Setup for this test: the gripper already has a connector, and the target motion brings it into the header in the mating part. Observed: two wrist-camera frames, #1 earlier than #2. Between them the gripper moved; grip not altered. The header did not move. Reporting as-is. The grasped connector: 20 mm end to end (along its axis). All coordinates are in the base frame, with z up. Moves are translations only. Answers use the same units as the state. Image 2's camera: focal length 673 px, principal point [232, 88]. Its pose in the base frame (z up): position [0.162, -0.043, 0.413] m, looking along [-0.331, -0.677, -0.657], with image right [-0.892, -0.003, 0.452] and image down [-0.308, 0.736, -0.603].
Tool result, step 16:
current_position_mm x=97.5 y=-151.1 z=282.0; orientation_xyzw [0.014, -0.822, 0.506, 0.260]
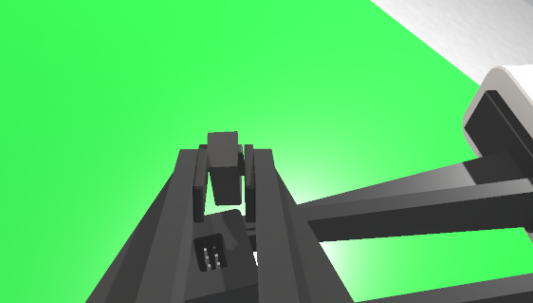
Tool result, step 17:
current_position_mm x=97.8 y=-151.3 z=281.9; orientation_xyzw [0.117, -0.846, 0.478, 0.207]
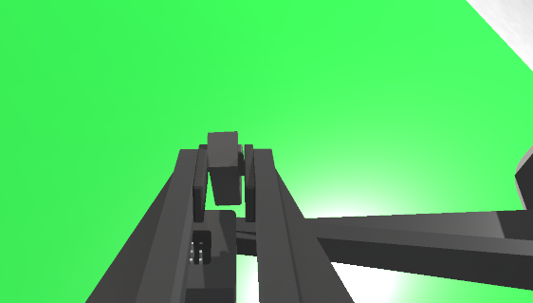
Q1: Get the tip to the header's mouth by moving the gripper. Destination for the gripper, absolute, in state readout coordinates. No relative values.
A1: x=104.4 y=-135.1 z=275.7
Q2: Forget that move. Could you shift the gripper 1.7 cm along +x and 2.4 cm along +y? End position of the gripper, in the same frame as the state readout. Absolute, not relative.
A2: x=114.8 y=-127.3 z=281.9
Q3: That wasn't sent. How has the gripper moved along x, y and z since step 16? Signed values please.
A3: x=0.3 y=-0.2 z=-0.1
